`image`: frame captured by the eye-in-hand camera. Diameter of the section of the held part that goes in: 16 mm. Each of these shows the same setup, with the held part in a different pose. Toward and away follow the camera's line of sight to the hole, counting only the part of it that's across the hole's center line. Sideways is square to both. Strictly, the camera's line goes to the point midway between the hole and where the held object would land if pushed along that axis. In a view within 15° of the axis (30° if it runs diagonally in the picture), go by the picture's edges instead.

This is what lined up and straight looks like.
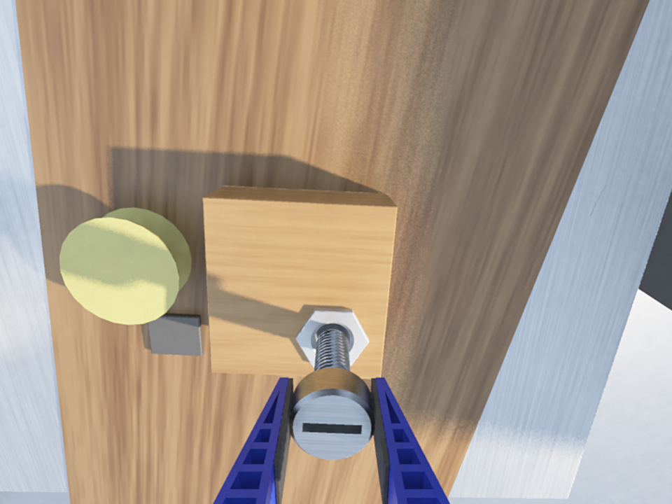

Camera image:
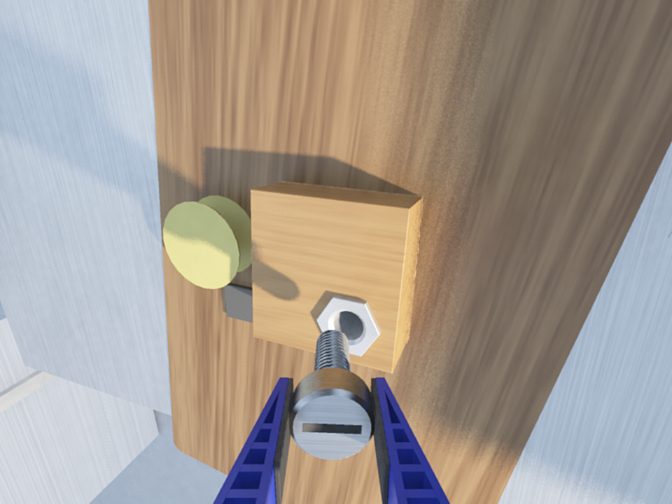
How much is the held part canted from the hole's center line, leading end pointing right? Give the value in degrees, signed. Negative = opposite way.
-18

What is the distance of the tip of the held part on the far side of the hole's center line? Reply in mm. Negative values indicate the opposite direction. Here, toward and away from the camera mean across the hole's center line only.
-1.8

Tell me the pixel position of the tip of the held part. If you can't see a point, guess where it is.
(332,342)

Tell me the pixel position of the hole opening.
(346,327)

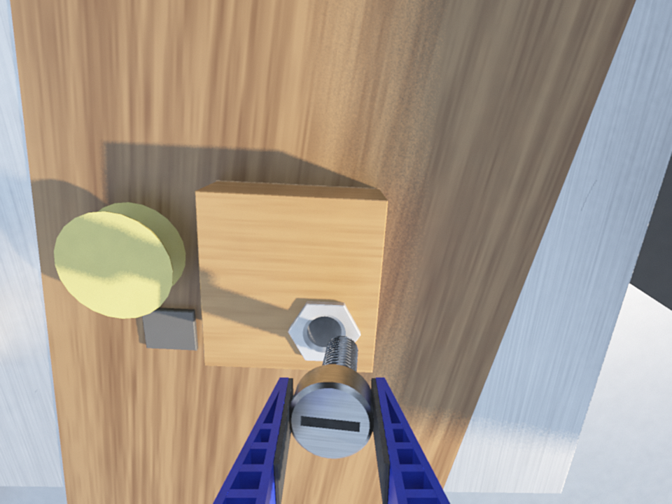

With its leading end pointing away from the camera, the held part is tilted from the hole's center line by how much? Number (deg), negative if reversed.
5

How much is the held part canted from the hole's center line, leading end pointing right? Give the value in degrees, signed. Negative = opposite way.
5

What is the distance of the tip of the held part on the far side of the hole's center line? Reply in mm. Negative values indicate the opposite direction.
5.9

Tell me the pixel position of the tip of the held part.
(342,349)

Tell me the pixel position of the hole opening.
(324,333)

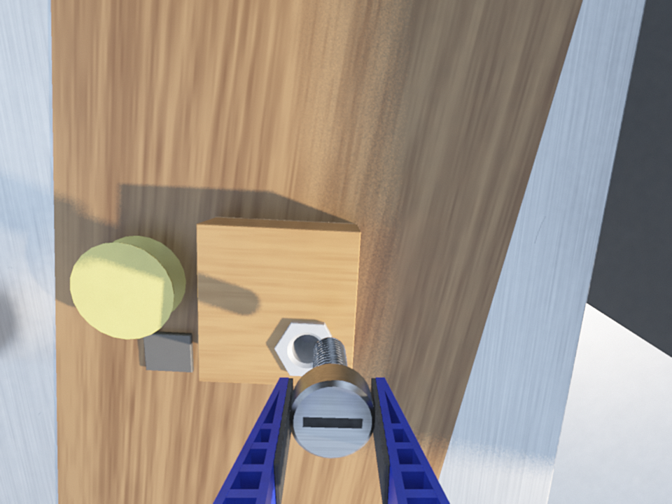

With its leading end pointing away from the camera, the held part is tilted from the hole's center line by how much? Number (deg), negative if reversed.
0

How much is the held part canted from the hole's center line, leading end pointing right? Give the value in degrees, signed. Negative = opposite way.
-2

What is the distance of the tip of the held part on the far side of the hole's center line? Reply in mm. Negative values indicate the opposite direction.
-12.1

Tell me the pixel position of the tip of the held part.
(329,351)

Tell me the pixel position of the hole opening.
(306,350)

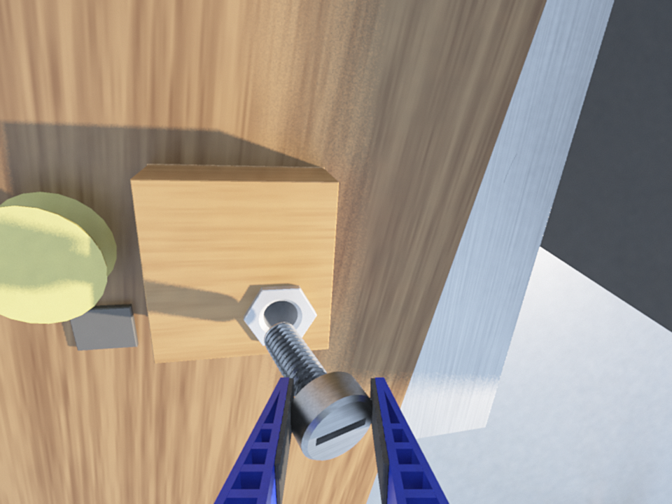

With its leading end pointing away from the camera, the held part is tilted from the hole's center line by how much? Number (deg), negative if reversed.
-9

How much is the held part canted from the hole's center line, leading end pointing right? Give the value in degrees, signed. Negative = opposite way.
-16

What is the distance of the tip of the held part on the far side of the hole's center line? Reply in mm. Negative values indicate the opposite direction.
1.3

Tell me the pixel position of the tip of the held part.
(278,335)

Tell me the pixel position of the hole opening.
(281,318)

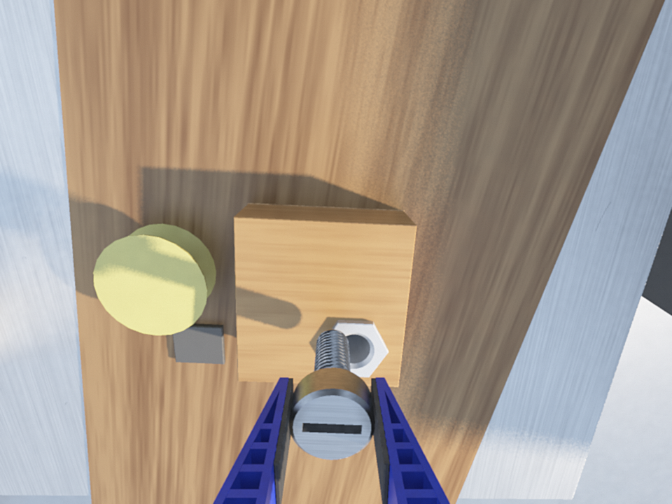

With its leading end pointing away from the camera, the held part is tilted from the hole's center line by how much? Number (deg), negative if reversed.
0

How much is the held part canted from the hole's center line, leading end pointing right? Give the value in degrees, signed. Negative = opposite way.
0

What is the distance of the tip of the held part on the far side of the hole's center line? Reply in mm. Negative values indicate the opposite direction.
-11.4

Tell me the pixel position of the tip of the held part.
(332,342)

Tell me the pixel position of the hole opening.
(353,351)

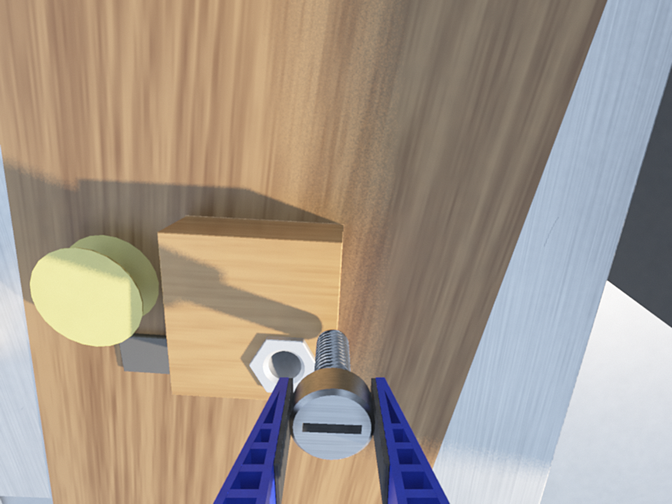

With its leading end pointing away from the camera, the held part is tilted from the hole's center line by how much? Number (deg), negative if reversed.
1

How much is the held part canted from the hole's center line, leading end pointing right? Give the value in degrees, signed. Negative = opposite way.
-2

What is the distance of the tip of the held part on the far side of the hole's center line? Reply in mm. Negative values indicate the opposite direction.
-21.3

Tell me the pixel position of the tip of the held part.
(332,342)

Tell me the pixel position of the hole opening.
(284,367)

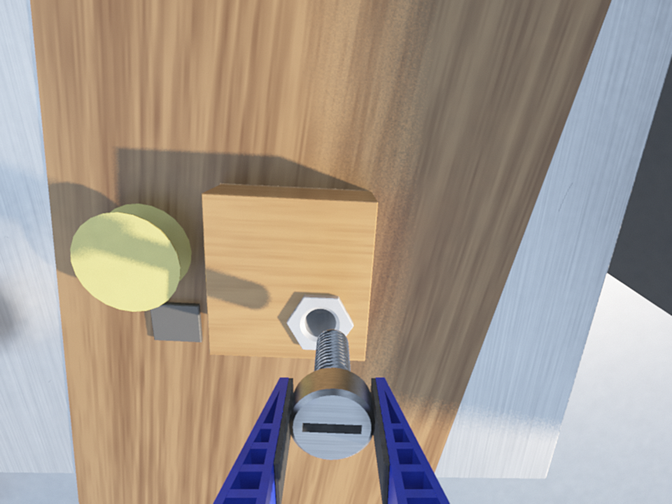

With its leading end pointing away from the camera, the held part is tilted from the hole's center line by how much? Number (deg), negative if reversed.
0

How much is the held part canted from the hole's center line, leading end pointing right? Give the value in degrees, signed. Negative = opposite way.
0

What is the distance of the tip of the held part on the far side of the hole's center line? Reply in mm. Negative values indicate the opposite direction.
-1.6

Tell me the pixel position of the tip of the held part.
(332,342)

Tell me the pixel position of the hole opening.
(320,324)
